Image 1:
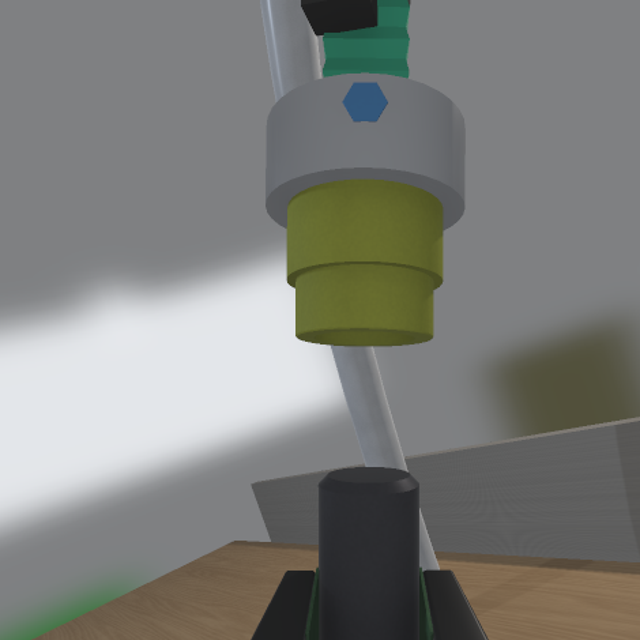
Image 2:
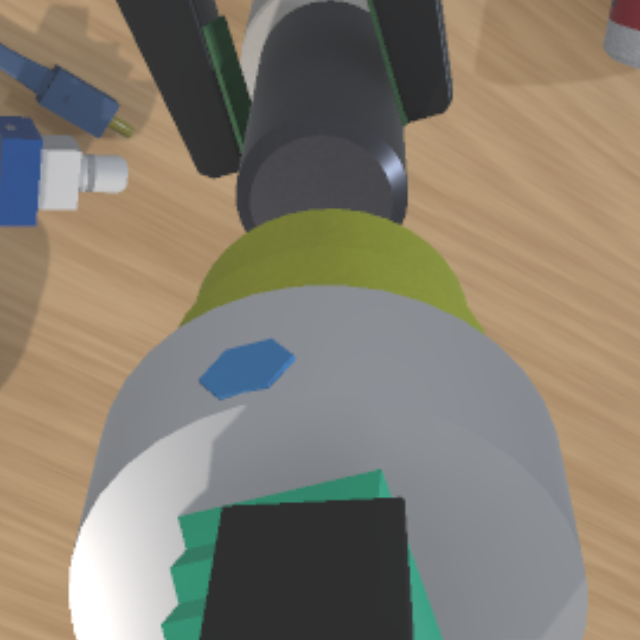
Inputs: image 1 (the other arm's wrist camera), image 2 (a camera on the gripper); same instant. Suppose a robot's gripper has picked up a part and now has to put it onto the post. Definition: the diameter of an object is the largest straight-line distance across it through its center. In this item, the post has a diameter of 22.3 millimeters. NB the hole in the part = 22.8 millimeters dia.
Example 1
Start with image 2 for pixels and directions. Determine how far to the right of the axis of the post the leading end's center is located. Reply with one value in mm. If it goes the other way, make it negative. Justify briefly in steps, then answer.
Leading end at (330, 330), post at (321, 202)
Gap along the axis ≈ 30.1 mm
Pushed straight on, it lands at (334, 221)
Its miss has a component of 14.3 px right
Scale that way ≈ 7.79 px/mm
Offset = 14.3 / 7.79 = 1.8 mm
Answer: 1.8
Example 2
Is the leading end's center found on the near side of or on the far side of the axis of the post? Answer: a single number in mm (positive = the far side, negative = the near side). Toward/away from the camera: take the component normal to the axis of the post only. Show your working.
Image 2: leading end at (330, 330), post at (321, 202)
Image 1: leading end at (364, 338), post at (368, 474)
Let g be the gap along the axis, d the offset away from image 2's camera, and s the offset to the right in image 2
s ≈ 1.8 mm
In image 2 it looks 14.2 mm out along the axis: 0.39 g + 0.92 d - 0.01 s = 14.2
In image 1 it looks 30.1 mm out along the axis: 0.98 g + 0.18 d + 0.06 s = 30.1
Solving: g = 30.1 mm, d = 2.7 mm
Answer: 2.7
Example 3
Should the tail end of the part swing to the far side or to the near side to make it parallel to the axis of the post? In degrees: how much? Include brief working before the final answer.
Leading end at (330, 330)
20 mm back along its center line: (328, 435)
If it were straight, that would be at (327, 424)
The difference has a component of 11.0 px to the far side
At about 8.58 px/mm, that's 11.0 / 8.58 = 1.3 mm
Its tail end leans asin(1.3 / 20) = 4° that way, so its leading end points to the near side
Answer: 4° to the near side
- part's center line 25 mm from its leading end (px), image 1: (365, 228)
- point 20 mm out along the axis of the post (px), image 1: (368, 383)
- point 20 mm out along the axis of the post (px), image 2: (317, 269)
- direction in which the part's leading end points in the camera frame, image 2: [0.06, -0.50, 0.87]
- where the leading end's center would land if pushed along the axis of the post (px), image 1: (365, 471)
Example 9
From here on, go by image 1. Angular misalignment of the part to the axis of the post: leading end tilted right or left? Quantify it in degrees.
1° left
